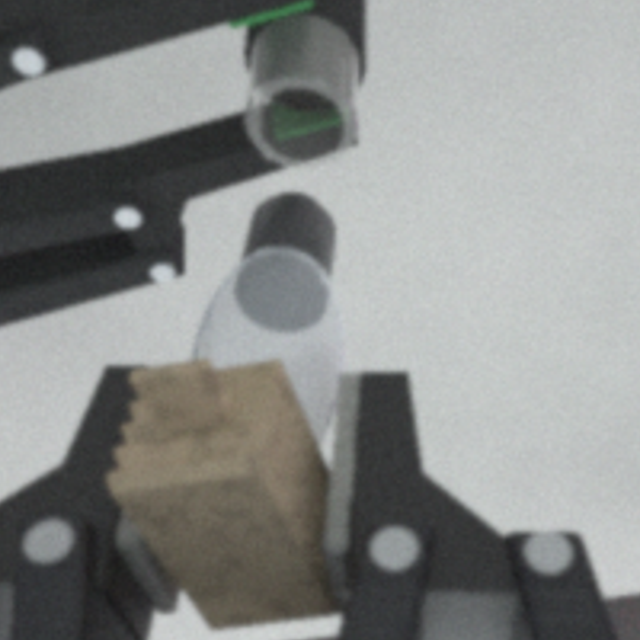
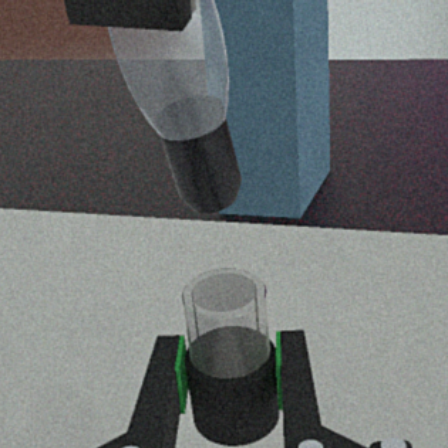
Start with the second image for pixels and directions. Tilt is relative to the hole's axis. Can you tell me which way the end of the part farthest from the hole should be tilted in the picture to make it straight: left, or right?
Right

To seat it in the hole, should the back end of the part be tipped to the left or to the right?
right

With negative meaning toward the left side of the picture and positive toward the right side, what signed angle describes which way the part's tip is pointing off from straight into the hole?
+9.0°
